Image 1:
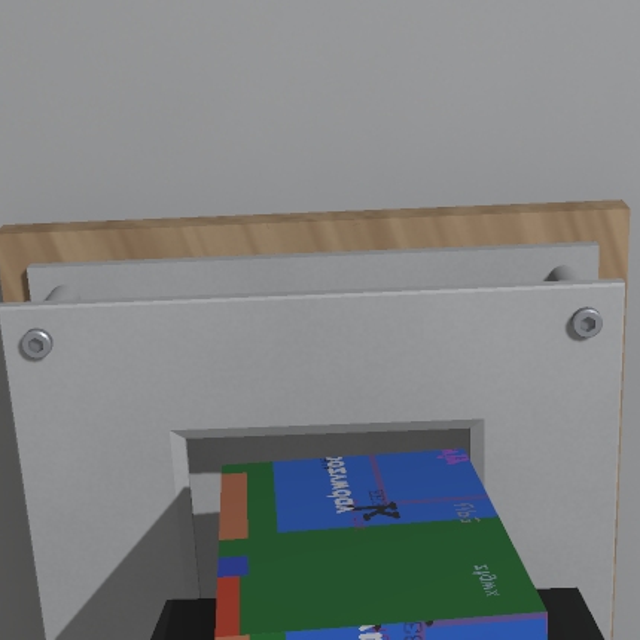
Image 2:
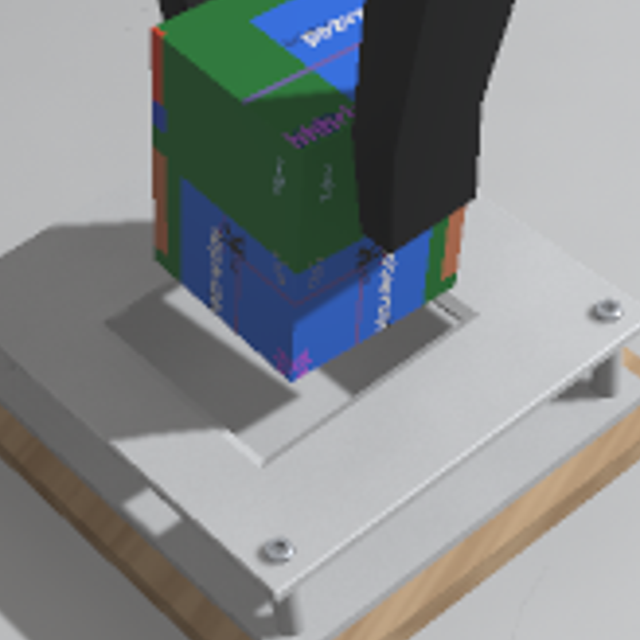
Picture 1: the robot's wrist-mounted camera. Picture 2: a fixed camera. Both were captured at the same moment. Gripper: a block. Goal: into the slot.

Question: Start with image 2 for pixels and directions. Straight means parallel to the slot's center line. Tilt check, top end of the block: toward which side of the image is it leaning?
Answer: Right
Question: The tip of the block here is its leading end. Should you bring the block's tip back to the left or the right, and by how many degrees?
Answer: The right, 8°
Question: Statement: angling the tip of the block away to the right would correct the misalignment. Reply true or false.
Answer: true
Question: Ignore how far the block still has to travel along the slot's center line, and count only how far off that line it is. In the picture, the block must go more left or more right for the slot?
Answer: More left
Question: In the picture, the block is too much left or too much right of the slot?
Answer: Too much right
